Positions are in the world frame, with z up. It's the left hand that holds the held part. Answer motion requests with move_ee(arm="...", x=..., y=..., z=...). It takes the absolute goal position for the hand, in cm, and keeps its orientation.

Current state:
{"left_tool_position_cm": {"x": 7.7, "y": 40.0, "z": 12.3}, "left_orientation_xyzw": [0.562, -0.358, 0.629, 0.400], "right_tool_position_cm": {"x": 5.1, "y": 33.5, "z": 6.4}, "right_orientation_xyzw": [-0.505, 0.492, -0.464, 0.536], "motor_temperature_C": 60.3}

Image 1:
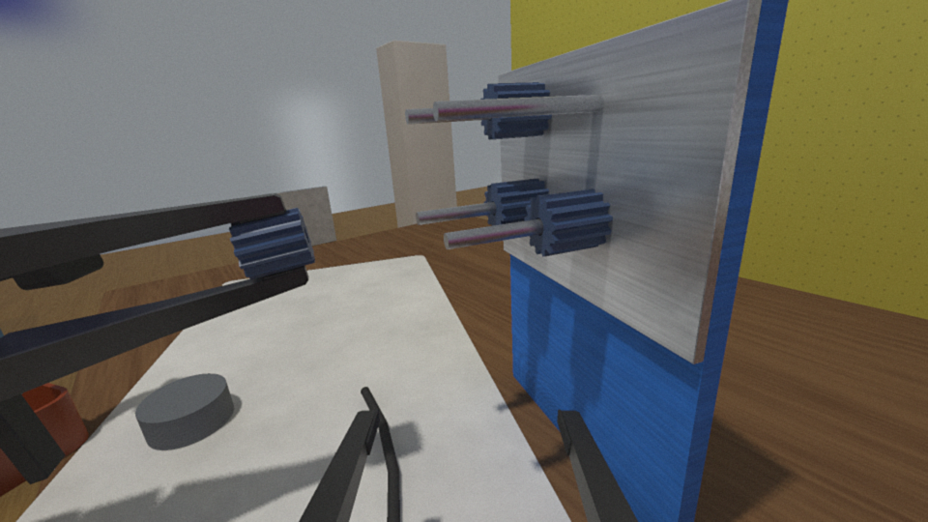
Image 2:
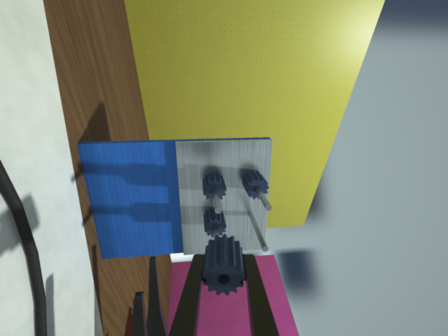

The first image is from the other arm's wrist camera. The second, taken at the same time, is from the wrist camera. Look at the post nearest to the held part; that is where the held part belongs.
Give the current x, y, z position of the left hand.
{"x": 7.7, "y": 40.0, "z": 12.3}

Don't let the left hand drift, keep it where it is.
move_ee(arm="left", x=7.7, y=40.0, z=12.3)
